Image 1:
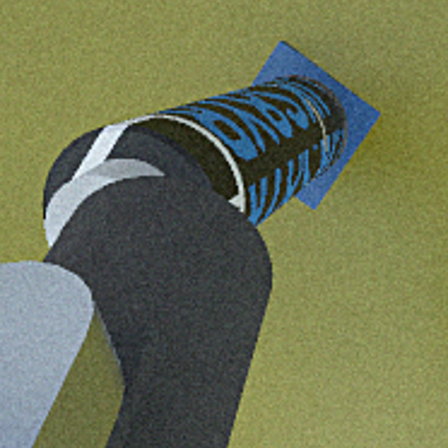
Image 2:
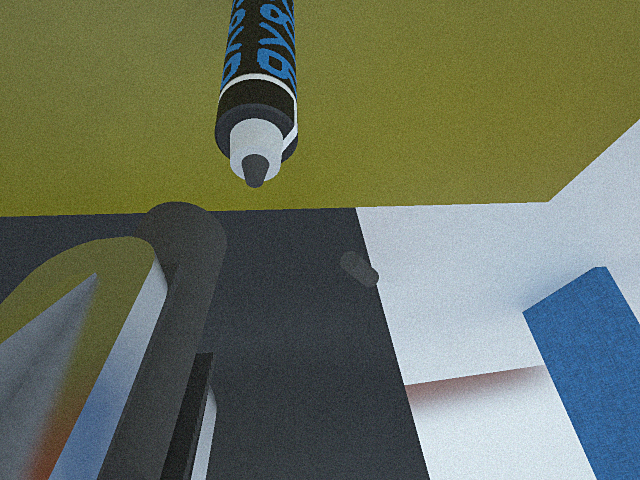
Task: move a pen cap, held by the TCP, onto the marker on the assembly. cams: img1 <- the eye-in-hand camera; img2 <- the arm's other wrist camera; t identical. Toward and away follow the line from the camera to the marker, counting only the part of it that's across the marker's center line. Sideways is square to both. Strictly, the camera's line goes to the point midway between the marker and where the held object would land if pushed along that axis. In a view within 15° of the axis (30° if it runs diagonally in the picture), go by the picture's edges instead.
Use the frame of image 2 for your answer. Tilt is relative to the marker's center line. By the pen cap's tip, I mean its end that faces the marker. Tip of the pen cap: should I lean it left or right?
Left.

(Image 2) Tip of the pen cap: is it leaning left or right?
Right.

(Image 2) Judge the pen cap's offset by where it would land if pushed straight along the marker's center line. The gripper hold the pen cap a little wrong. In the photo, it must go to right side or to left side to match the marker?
Right side

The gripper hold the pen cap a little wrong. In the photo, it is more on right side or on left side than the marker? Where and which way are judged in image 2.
Left side

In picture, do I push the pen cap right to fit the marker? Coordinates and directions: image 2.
Yes

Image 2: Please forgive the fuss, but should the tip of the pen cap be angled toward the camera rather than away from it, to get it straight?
Yes

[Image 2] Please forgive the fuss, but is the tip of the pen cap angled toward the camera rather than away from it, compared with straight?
No

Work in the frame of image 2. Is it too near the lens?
No

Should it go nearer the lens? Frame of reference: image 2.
Yes
